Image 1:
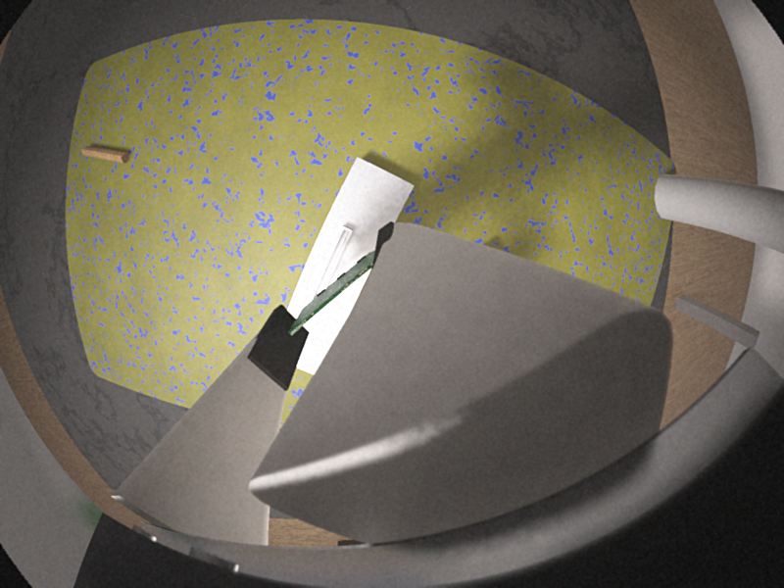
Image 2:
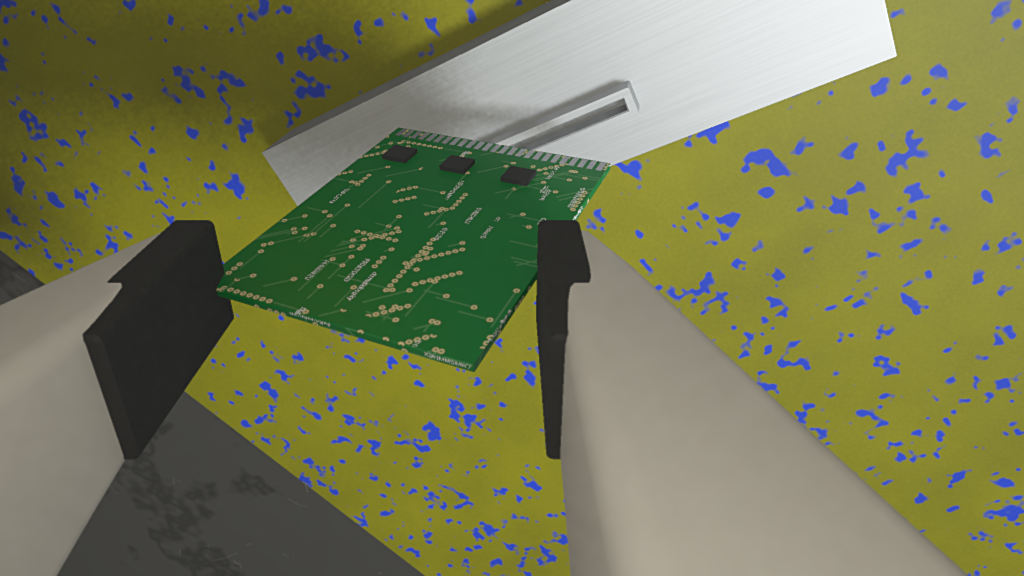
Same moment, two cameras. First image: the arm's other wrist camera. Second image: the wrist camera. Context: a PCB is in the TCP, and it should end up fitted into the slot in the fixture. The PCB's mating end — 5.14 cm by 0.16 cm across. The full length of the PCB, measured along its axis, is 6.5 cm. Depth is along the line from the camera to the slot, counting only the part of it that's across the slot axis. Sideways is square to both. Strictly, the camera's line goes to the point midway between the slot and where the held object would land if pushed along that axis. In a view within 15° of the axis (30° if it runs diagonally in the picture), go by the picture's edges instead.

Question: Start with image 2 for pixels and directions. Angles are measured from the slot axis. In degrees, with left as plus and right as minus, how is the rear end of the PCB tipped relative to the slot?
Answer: +10°
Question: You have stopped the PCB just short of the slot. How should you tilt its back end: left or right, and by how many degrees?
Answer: Right, 10°
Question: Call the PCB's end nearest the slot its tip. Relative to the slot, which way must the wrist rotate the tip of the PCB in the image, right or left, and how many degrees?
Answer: Left, 10 degrees
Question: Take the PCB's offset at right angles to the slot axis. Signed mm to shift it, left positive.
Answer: -5.5 mm
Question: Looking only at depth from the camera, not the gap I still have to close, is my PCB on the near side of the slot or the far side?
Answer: It's on the near side.
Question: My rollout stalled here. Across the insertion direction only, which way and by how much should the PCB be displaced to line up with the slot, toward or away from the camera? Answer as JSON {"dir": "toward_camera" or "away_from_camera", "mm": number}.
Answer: {"dir": "away_from_camera", "mm": 4.7}
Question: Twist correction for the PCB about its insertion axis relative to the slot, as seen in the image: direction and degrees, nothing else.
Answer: counterclockwise 26°
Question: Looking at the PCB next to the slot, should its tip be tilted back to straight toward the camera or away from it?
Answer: Its tip should be tilted back away from the camera.
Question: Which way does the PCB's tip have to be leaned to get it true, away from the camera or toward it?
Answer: Away
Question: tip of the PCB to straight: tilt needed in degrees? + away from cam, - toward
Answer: +11°
